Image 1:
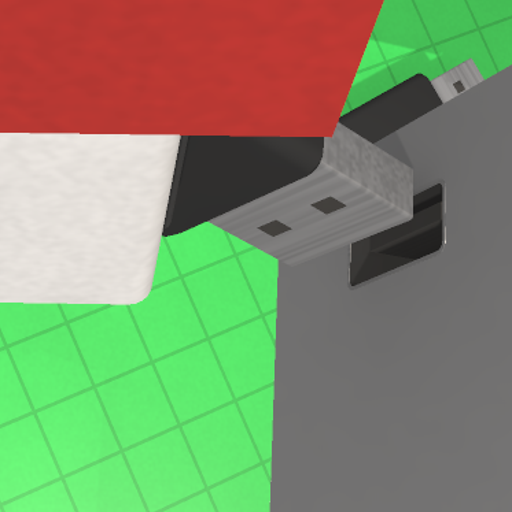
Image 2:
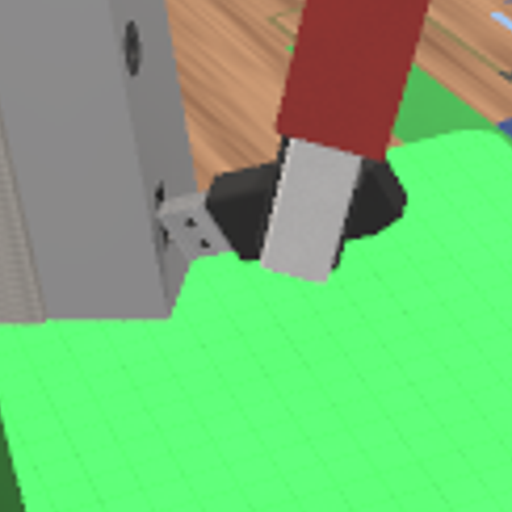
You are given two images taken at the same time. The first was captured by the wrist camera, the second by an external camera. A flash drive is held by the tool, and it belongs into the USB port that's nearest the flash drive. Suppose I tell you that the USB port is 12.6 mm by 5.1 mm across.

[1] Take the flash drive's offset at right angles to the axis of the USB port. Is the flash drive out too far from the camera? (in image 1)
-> Yes

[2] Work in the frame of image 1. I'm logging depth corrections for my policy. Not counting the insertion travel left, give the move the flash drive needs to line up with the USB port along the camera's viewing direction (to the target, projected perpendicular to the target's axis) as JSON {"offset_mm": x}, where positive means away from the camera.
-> {"offset_mm": -2.9}

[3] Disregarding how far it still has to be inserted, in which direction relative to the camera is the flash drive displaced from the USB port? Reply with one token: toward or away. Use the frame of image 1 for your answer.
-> away

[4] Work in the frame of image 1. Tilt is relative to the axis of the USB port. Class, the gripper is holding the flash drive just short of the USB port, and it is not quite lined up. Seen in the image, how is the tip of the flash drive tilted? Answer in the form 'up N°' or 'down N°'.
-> down 14.7°

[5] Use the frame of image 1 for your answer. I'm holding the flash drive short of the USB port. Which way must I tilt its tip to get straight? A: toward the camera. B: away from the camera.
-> A

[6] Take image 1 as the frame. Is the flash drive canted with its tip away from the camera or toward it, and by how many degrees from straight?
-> Tip away from the camera, 14.1°

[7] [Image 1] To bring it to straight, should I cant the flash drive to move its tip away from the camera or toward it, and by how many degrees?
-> Tip toward the camera, 14.1°

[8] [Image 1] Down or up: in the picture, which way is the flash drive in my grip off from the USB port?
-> up

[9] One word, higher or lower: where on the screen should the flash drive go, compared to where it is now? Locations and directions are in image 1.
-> lower

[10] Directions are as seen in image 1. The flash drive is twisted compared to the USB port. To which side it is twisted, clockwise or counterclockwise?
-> Counterclockwise

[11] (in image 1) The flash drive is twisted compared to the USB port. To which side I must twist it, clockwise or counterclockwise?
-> Clockwise

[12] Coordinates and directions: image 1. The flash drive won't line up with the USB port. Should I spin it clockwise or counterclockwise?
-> Spin it 9.5° clockwise.
